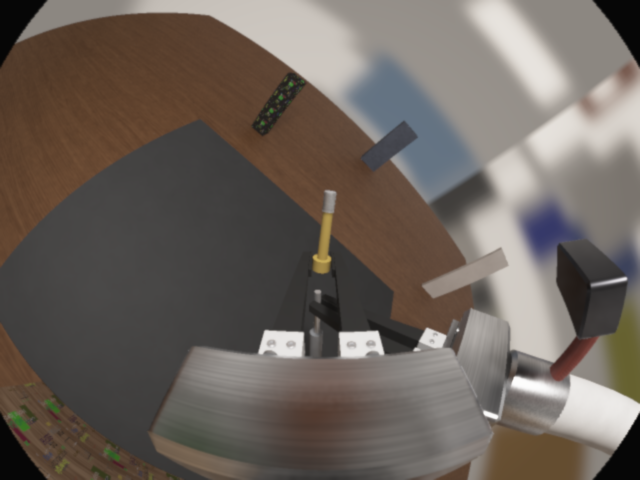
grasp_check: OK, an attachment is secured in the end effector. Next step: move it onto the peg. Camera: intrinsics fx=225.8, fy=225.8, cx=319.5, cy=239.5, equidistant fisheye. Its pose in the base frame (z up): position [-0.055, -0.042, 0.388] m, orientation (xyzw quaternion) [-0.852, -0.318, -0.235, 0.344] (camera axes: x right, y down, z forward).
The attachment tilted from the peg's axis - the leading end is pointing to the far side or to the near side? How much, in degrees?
0.0°

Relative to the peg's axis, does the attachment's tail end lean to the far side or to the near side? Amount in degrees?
0.0°

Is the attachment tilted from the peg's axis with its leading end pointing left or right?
Left

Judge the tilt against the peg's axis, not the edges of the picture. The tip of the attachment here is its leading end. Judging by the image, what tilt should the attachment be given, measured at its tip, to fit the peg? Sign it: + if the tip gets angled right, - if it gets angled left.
4.0°

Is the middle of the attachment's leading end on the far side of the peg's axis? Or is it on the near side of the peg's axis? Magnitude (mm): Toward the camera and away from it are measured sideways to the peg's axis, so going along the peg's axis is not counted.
Near side, 1 mm

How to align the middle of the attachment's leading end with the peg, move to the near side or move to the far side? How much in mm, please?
Far side, 1 mm

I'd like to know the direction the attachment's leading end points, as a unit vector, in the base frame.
[0.64, -0.28, -0.71]

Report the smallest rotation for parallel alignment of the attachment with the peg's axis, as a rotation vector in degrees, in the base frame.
[0, -4, 2]
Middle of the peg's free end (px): (317, 291)
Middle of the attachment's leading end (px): (320, 269)
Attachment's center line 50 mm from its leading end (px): (328, 206)
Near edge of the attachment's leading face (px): (320, 273)
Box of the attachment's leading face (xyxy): [312, 264, 329, 273]
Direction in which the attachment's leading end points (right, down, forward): [-0.11, 0.92, 0.38]
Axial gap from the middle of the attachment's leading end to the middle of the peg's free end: 22 mm
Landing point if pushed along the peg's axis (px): (319, 292)
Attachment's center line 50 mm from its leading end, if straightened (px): (323, 205)
